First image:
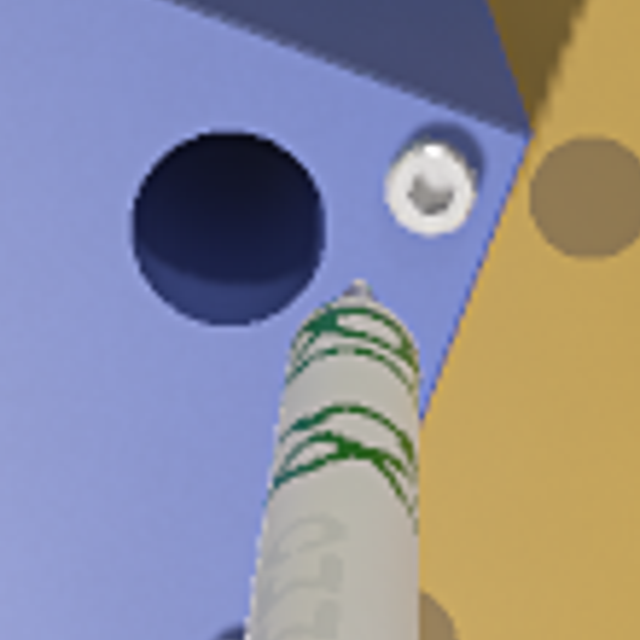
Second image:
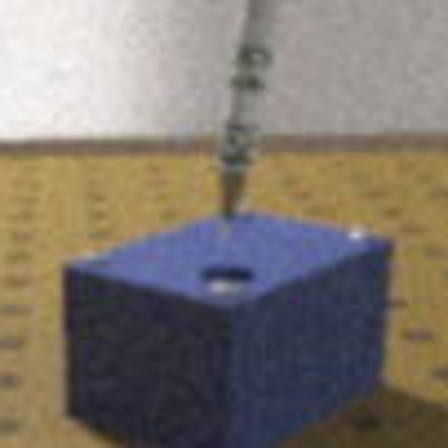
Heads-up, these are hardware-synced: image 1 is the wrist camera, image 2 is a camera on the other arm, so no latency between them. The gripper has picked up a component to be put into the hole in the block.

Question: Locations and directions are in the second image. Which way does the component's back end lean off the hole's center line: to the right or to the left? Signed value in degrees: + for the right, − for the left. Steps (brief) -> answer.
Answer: Leading end at (223, 238)
30 mm back along its center line: (246, 95)
If it were straight, that would be at (227, 94)
The difference has a component of 19.2 px to the right
At about 4.92 px/mm, that's 19.2 / 4.92 = 3.9 mm
Its back end leans asin(3.9 / 30) = 7° that way, so its leading end points to the left
=> +7
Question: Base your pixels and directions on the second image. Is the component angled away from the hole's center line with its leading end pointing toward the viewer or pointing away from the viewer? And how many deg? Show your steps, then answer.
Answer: If it were straight, the component would be seen about 75° from end-on
It's seen about 78° from end-on
Its back end leans 78 - 75 = 3° away from the viewer, so its leading end points toward the viewer
=> 3° toward
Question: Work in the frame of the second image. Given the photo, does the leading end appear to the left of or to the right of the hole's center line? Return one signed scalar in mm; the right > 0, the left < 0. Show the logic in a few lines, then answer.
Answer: Leading end at (223, 238), hole at (228, 274)
Gap along the axis ≈ 10.4 mm
Pushed straight in, it lands at (221, 285)
Its miss has a component of 6.0 px to the left
Scale that way ≈ 4.61 px/mm
Offset = 6.0 / 4.61 = 1.3 mm
=> -1.3
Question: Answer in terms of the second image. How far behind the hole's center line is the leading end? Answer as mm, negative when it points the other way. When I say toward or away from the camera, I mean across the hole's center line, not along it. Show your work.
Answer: The second image: leading end at (223, 238), hole at (228, 274)
The first image: leading end at (360, 285), hole at (228, 228)
Let g be the gap along the axis, d the offset away from the second image's camera, and s the offset to the right in the second image
s ≈ -1.3 mm
In the second image it looks 7.6 mm out along the axis: 0.96 g + 0.29 d = 7.6
In the first image it looks 8.3 mm across the axis (right is positive): -0.98 d - 0.22 s = 8.3
Solving: g = 10.4 mm, d = -8.2 mm
=> -8.2
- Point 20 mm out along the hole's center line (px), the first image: (232, 366)
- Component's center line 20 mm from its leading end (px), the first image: (351, 398)
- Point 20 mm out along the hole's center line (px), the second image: (230, 185)
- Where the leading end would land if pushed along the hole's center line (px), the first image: (350, 218)
